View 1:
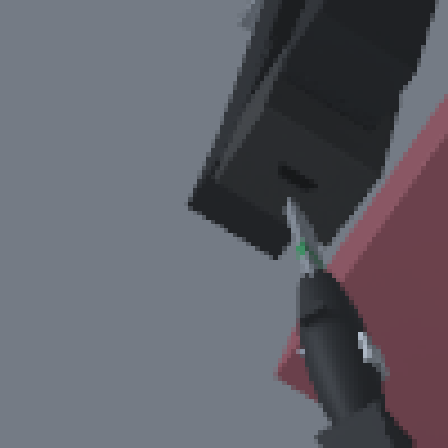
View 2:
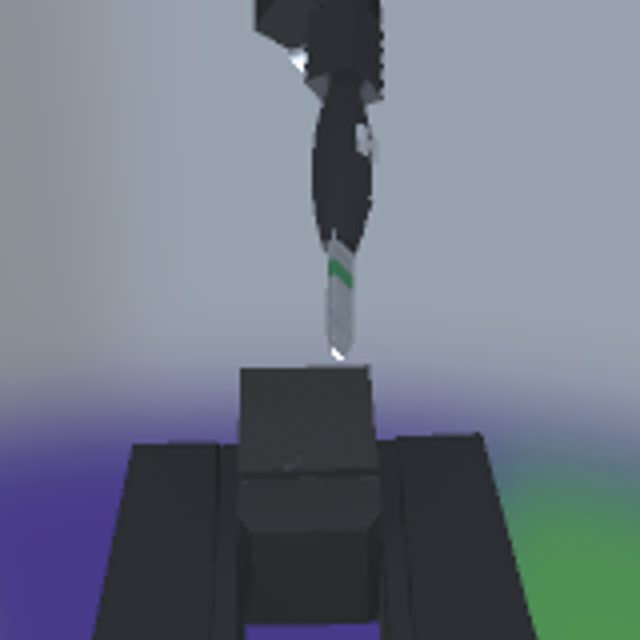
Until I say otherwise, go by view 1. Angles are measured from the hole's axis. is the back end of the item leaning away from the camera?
yes
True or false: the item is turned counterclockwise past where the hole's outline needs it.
False
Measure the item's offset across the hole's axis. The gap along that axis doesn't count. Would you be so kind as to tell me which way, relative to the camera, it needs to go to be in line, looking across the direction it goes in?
Away from the camera
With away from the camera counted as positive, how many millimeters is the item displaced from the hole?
-4.1 mm
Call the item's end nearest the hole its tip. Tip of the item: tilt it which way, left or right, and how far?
23° to the right
